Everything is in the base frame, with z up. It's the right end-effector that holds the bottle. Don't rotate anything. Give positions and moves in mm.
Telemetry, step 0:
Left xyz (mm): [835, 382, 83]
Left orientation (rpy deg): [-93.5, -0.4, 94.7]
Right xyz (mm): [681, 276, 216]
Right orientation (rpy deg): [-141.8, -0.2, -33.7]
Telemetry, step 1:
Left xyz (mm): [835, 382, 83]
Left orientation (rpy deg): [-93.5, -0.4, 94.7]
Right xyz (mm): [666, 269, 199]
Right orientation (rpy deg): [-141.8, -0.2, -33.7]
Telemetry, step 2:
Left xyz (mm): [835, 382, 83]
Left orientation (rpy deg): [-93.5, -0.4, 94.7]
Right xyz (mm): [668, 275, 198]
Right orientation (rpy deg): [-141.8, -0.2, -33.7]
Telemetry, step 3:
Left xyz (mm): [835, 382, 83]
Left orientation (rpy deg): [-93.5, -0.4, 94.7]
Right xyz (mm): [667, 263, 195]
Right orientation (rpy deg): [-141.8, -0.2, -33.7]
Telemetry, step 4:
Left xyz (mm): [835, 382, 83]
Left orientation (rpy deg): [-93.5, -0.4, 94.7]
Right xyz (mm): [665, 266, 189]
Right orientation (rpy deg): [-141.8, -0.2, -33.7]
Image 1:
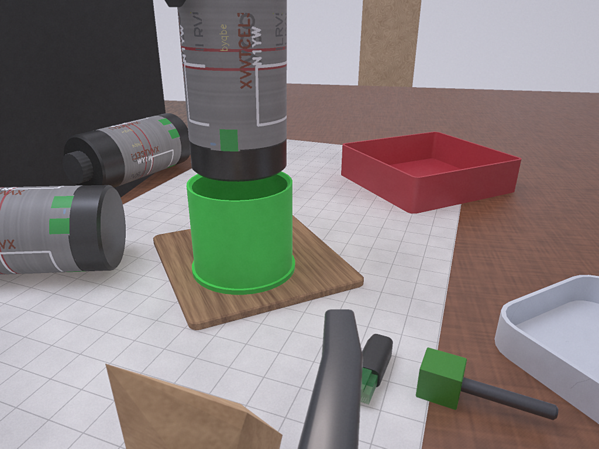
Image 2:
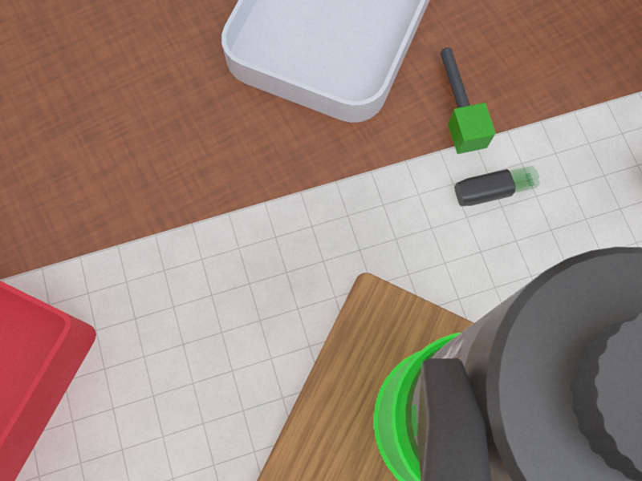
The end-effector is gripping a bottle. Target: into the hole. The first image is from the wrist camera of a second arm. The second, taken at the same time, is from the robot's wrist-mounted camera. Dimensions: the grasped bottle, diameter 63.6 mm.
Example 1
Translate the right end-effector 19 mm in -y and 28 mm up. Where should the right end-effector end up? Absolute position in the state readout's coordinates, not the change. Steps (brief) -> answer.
Now at [665, 266, 189]
Move by [0, -19, 28]
x: 665 + 0 = 665
y: 266 - 19 = 247
z: 189 + 28 = 217
=> [665, 247, 217]
